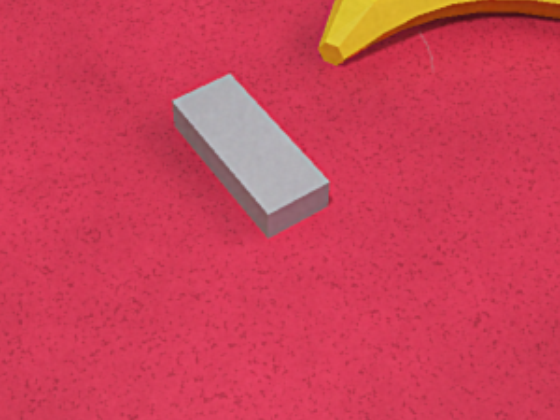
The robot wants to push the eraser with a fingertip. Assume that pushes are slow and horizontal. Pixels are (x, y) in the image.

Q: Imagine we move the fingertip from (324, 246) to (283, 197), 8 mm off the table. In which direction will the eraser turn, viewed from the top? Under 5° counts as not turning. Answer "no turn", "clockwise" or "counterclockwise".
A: no turn
